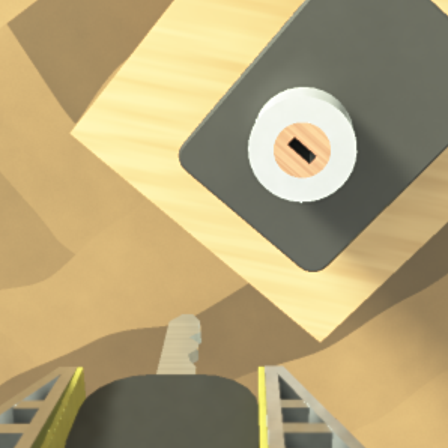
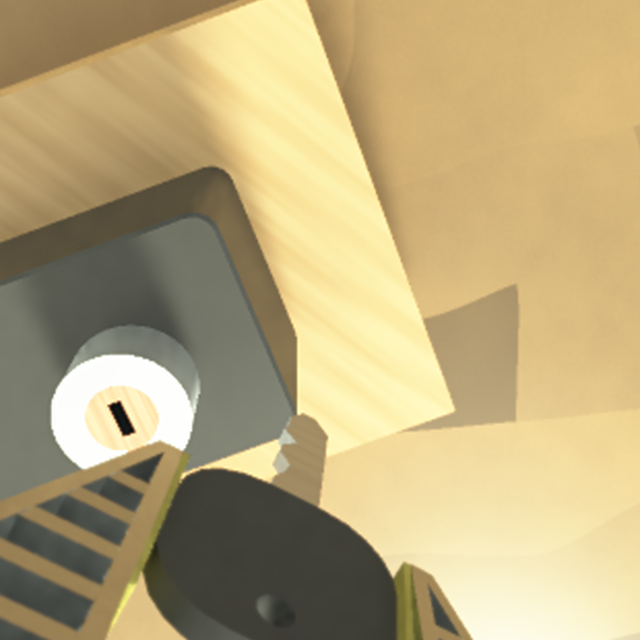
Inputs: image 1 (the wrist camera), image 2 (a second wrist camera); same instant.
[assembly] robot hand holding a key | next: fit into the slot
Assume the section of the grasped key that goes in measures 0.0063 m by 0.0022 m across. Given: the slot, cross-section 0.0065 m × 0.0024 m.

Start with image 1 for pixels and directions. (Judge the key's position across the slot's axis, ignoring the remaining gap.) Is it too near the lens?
No

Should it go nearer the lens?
Yes

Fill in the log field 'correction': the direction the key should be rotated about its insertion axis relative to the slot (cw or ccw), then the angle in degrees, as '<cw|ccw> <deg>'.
cw 41

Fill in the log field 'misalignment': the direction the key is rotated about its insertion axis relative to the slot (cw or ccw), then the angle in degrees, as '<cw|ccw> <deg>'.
ccw 41

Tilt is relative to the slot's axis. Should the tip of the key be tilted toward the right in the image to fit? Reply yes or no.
yes

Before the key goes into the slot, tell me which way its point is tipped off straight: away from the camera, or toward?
Away

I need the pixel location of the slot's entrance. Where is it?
[302, 150]

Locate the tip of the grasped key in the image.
[187, 319]

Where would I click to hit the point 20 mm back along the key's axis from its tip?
[177, 375]

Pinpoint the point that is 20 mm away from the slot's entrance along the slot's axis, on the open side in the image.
[299, 175]

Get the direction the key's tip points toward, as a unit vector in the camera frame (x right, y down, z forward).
[0.01, -0.28, 0.96]

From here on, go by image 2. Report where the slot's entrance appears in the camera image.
[121, 418]

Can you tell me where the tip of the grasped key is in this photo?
[305, 422]

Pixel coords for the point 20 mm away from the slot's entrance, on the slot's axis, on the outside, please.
[98, 481]

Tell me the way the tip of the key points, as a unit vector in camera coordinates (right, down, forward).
[0.01, -0.28, 0.96]

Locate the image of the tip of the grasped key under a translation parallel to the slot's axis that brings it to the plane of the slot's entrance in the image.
[303, 342]

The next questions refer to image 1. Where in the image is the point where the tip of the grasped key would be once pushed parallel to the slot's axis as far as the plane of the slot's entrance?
[210, 260]
